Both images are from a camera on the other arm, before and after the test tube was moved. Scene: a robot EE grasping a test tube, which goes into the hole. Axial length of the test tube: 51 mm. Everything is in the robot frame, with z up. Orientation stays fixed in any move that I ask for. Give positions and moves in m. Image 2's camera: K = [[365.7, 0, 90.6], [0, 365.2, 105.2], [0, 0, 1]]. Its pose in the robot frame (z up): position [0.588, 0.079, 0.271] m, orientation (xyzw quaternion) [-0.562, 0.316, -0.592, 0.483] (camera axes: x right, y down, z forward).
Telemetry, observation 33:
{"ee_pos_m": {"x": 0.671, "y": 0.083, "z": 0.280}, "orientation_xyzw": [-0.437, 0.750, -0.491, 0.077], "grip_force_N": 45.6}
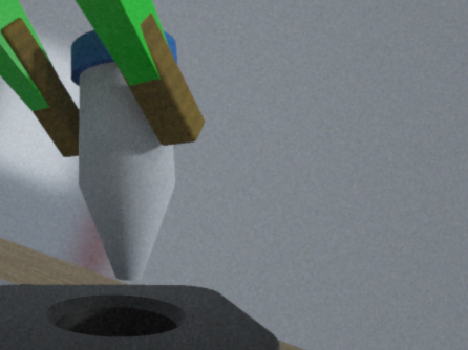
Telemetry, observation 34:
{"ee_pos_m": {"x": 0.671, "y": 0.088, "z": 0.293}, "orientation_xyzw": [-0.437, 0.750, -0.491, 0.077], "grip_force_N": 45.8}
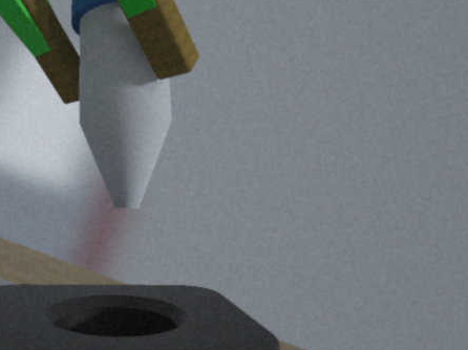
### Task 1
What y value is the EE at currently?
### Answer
0.088 m
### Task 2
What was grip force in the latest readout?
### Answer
45.8 N
